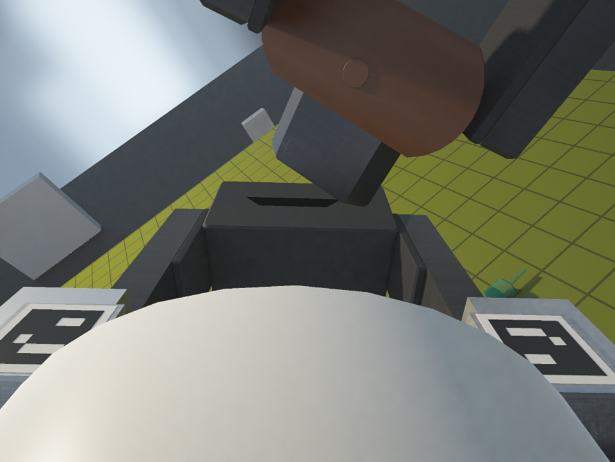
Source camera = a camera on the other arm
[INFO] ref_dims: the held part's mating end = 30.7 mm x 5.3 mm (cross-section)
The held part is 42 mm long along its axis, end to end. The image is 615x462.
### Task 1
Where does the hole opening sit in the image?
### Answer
(293, 202)
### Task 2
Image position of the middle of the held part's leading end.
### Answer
(312, 178)
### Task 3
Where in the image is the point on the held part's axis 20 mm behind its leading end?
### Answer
(350, 105)
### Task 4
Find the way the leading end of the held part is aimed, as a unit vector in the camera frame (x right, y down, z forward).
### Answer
[-0.42, 0.75, 0.52]
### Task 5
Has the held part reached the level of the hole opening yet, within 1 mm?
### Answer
No
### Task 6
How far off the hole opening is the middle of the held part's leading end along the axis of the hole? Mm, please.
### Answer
17.4 mm
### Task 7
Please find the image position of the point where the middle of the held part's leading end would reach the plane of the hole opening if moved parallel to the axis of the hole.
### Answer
(310, 235)
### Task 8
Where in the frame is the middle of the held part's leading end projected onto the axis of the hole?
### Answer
(293, 150)
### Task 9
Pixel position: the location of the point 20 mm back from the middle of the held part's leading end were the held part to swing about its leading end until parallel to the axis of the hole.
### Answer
(315, 96)
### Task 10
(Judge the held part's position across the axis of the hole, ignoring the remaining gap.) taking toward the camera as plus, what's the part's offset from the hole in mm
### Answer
+18.8 mm
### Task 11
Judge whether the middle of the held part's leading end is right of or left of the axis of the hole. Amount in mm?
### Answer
Right, 5.3 mm
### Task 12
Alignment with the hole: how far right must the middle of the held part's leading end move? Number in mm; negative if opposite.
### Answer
-5.3
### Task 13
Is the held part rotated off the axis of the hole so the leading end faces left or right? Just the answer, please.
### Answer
Left
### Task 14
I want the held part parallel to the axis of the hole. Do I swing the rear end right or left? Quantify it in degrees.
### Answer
Left, 23°
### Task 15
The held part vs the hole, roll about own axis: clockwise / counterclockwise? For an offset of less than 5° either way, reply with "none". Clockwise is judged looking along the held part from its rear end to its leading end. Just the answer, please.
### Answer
Clockwise
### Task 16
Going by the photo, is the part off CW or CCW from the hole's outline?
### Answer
It's off 26° CW.
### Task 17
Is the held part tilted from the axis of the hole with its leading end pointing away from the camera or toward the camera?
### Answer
Away
